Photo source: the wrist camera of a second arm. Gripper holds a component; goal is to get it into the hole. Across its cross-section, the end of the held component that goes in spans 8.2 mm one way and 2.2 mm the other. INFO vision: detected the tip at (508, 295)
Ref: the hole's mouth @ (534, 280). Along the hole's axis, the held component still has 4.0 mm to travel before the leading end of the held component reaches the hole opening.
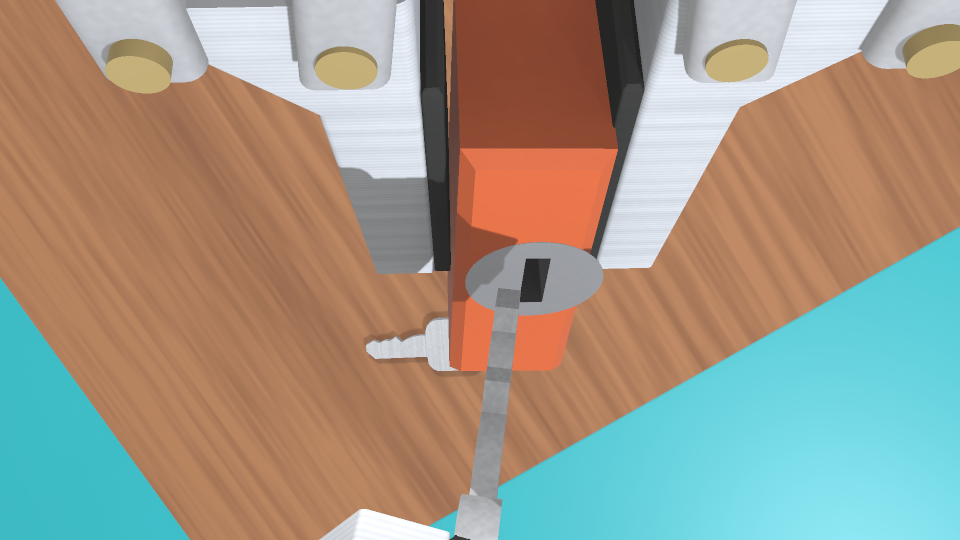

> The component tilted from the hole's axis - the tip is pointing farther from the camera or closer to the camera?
farther
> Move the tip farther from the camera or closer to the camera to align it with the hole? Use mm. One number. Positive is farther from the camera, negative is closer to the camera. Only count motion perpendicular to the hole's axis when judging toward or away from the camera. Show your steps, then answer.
Tip at (508, 295), hole at (534, 280)
Gap along the axis ≈ 4.0 mm
Pushed straight in, it lands at (506, 260)
Its miss has a component of 21.7 px closer to the camera
Scale that way ≈ 5.28 px/mm
Offset = 21.7 / 5.28 = 4.1 mm
Answer: 4.1
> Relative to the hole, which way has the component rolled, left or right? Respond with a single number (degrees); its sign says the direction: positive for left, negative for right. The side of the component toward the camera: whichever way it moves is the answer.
2
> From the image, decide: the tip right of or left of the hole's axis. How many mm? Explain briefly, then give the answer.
Tip at (508, 295), hole at (534, 280)
Gap along the axis ≈ 4.0 mm
Pushed straight in, it lands at (506, 260)
Its miss has a component of 25.9 px left
Scale that way ≈ 9.91 px/mm
Offset = 25.9 / 9.91 = 2.6 mm
Answer: left, 2.6 mm
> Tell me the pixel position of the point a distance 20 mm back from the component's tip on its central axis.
(484, 493)
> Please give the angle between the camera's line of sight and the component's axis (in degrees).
58°
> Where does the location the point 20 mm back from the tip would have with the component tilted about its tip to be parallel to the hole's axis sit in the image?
(521, 496)
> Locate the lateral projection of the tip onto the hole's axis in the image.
(536, 315)
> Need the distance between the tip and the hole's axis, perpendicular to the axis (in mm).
4.9 mm
